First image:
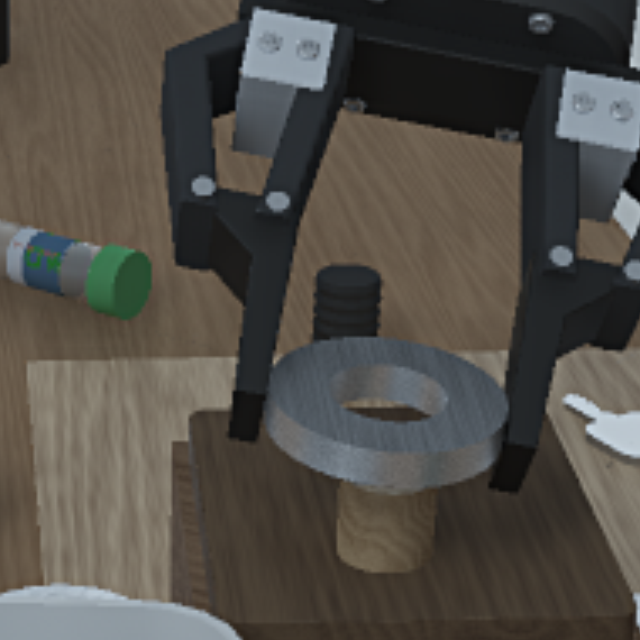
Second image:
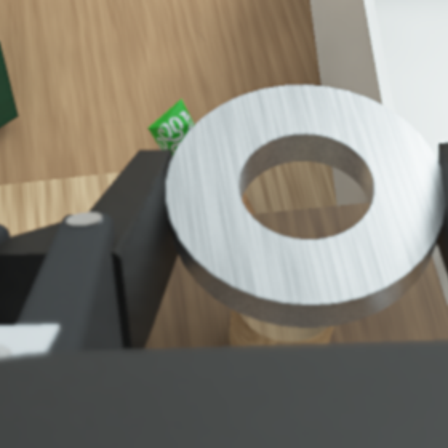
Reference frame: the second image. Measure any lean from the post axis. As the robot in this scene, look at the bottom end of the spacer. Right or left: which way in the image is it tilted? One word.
right
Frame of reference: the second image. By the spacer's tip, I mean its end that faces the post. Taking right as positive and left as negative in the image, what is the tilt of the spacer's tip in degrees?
5°
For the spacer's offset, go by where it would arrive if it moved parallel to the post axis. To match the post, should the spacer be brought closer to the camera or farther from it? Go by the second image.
Closer
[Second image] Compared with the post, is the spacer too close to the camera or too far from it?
Too far
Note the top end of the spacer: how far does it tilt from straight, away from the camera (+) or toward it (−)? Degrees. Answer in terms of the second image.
3°
